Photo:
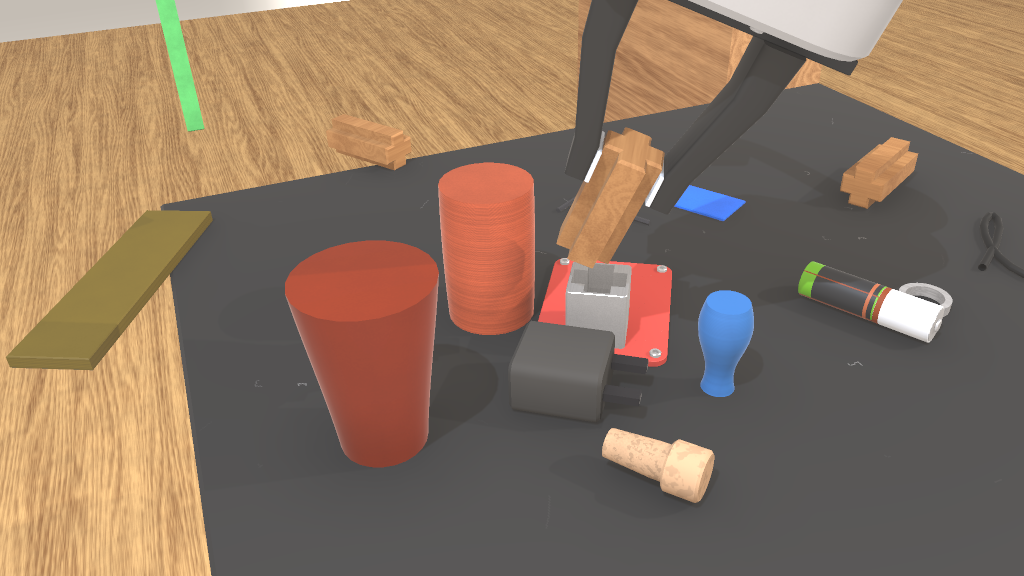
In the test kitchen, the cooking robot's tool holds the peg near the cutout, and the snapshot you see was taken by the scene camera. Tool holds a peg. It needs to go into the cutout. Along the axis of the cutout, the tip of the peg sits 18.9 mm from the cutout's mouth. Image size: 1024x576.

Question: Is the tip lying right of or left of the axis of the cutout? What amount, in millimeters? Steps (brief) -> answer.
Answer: Tip at (583, 247), cutout at (599, 278)
Gap along the axis ≈ 18.9 mm
Pushed straight in, it lands at (582, 282)
Its miss has a component of 16.7 px left
Scale that way ≈ 2.16 px/mm
Offset = 16.7 / 2.16 = 7.7 mm
=> left, 7.7 mm
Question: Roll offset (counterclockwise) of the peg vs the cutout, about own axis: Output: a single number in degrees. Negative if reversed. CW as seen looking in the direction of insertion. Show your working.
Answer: Across its tip, its midline runs from (560, 238) to (606, 256)
Matched to the cutout, that would run from (560, 238) to (606, 256)
So it's rolled about 0°
=> 0
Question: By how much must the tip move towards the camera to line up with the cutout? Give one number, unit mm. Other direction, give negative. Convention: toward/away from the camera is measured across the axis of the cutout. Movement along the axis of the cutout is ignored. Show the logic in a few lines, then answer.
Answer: Tip at (583, 247), cutout at (599, 278)
Gap along the axis ≈ 18.9 mm
Pushed straight in, it lands at (582, 282)
Its miss has a component of 5.0 px closer to the camera
Scale that way ≈ 1.14 px/mm
Offset = 5.0 / 1.14 = 4.4 mm
=> -4.4
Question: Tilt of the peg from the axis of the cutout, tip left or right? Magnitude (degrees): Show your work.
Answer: Tip at (583, 247)
50 mm back along its center line: (626, 165)
If it were straight, that would be at (585, 143)
The difference has a component of 41.4 px right
At about 2.43 px/mm, that's 41.4 / 2.43 = 17.0 mm
Its tail end leans asin(17.0 / 50) = 20° that way, so its tip points left
=> left, 20°
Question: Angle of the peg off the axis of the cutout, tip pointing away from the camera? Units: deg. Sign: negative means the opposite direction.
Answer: +14
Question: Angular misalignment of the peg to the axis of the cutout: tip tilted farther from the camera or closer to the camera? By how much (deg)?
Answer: farther, 14°
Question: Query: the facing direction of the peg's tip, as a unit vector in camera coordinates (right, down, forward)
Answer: [-0.30, 0.64, 0.71]
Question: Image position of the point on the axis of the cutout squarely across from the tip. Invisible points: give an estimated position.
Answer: (600, 242)
